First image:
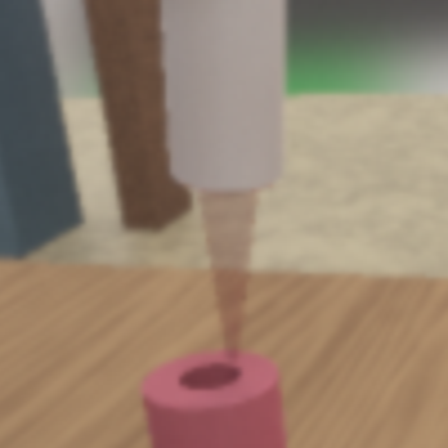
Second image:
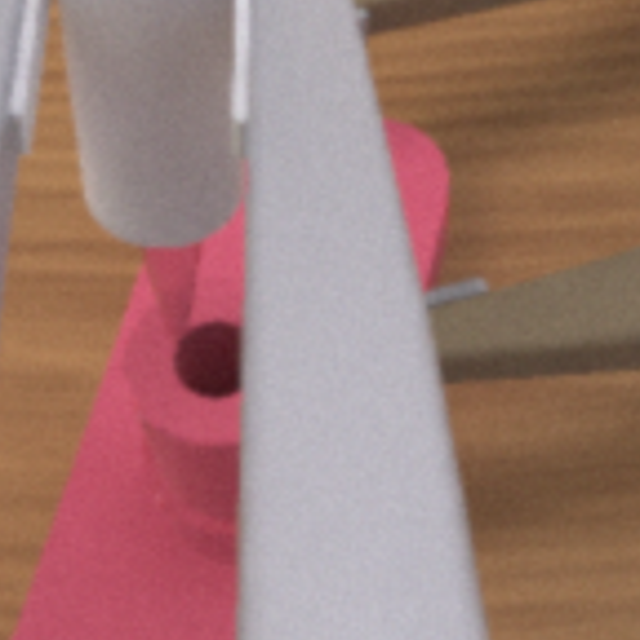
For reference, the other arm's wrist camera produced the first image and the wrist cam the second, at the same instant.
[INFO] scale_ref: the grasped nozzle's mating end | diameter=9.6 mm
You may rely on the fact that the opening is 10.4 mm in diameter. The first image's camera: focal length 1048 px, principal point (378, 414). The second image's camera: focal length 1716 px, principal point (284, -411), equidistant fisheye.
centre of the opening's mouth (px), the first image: (209, 376)
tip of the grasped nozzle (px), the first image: (232, 357)
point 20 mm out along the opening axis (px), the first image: (192, 260)
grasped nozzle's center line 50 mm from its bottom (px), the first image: (224, 49)
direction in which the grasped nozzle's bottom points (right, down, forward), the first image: [-0.05, 0.84, 0.54]
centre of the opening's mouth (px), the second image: (216, 359)
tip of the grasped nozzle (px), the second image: (178, 337)
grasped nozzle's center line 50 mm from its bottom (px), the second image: (155, 78)
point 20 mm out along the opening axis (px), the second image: (198, 292)
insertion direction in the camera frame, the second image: [0.07, 0.74, 0.67]
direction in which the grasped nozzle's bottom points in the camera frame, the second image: [0.00, 0.83, 0.56]
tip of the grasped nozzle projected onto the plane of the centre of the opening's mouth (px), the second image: (180, 342)
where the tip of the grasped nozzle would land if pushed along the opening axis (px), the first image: (233, 366)
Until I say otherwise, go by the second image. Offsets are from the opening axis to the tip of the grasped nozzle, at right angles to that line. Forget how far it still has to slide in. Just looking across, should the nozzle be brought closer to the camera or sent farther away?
closer
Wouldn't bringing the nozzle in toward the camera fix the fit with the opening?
Yes
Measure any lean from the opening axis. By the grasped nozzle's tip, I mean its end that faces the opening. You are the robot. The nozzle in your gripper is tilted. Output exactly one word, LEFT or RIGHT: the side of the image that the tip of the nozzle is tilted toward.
LEFT
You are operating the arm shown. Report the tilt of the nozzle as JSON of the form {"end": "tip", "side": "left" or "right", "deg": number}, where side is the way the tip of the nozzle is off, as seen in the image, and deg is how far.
{"end": "tip", "side": "left", "deg": 6}
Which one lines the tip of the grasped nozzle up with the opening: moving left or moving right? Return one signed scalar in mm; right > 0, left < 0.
3.6
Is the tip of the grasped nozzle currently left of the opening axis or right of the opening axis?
left
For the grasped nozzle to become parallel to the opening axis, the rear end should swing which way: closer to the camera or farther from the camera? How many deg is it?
closer, 7°
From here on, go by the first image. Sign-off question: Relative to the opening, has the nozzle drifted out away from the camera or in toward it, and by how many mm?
Out away from the camera, 2.9 mm
